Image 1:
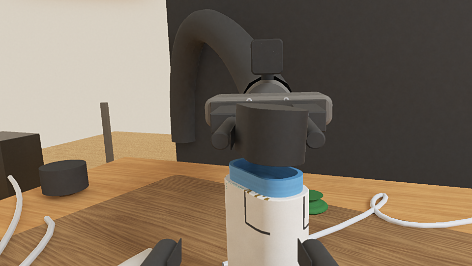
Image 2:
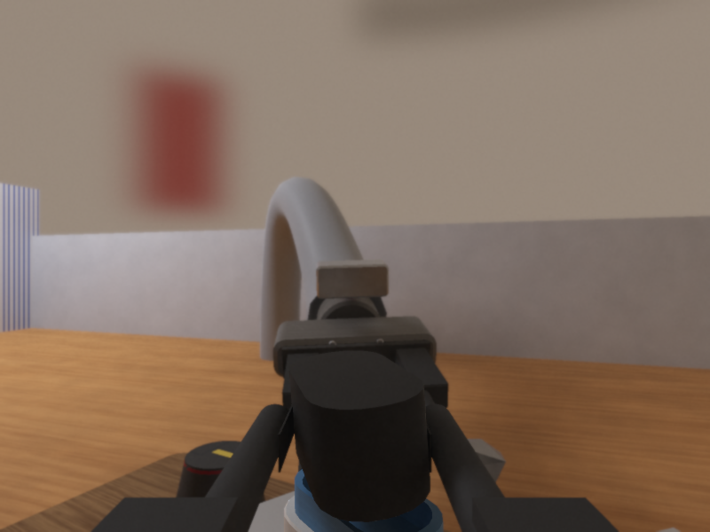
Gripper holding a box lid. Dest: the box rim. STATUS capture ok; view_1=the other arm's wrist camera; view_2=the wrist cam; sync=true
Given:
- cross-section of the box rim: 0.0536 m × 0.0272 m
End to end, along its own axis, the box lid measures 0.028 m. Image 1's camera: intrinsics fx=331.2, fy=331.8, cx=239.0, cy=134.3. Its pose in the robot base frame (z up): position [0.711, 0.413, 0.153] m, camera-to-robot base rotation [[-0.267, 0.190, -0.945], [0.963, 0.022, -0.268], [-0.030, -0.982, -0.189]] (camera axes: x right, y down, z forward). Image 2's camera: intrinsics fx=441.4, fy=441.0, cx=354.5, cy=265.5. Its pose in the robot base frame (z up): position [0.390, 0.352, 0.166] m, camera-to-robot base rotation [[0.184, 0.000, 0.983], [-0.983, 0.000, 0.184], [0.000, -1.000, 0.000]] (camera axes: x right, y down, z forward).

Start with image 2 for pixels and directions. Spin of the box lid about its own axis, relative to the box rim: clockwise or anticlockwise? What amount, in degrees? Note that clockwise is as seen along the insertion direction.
clockwise, 20°
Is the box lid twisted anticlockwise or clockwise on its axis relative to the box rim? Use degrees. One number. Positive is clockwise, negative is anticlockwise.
20
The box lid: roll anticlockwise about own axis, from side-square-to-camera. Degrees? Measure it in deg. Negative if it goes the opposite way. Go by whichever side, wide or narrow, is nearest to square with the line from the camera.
15
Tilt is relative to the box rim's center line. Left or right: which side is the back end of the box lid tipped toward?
Left
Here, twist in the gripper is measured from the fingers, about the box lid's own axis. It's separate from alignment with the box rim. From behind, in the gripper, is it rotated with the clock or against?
against
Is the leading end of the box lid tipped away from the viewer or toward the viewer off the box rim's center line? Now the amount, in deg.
away, 3°
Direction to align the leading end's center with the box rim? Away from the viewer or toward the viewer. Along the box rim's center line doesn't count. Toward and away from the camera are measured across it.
toward
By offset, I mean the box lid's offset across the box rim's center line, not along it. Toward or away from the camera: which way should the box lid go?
Toward the camera
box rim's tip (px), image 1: (263, 167)
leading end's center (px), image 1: (266, 154)
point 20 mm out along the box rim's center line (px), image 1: (263, 134)
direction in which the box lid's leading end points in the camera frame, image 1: [-0.05, 0.99, 0.14]
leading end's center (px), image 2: (356, 463)
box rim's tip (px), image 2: (362, 494)
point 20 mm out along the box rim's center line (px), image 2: (362, 428)
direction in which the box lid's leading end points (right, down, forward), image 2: [0.08, 1.00, 0.05]
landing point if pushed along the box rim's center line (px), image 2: (356, 490)
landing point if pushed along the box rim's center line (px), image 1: (266, 168)
